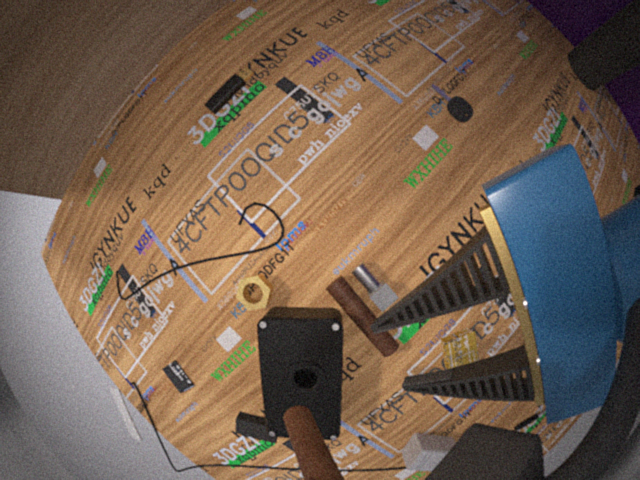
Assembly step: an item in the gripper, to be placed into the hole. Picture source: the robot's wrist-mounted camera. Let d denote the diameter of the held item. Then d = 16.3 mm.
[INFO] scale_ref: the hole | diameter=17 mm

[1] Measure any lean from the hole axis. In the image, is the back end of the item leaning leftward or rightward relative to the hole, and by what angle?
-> Rightward, 20.3°

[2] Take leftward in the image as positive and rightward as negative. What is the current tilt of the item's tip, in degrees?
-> 20.3°
